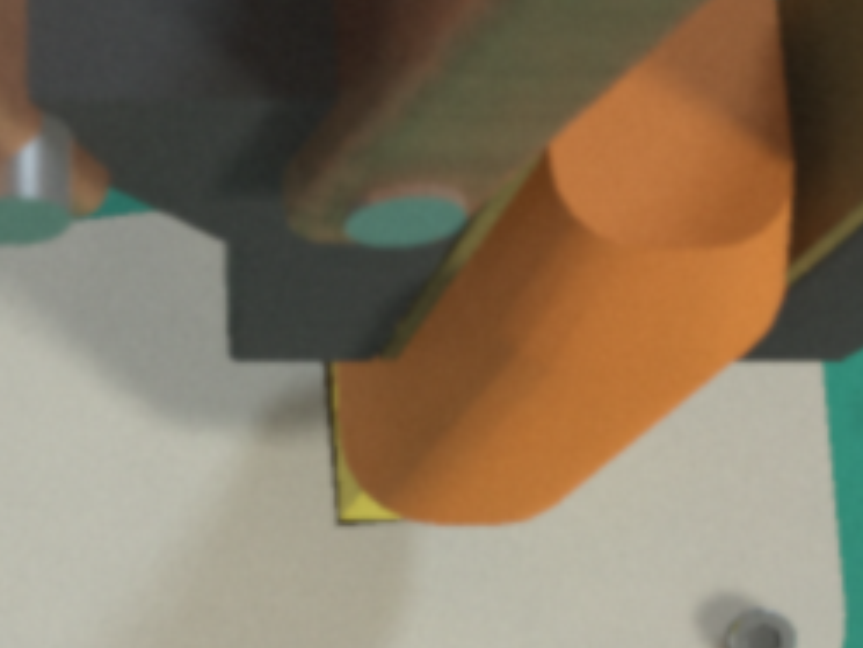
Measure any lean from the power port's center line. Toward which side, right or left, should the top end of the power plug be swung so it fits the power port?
left
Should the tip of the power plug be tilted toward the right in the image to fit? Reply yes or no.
yes
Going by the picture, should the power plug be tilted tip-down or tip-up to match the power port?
tip-up
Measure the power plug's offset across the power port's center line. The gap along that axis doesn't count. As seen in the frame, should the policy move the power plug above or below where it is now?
Above
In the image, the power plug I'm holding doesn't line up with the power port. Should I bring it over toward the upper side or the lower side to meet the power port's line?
upper
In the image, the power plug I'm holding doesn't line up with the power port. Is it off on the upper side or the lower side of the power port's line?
lower
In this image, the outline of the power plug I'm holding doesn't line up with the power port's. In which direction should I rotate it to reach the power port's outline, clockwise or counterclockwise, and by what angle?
Counterclockwise, 4°.
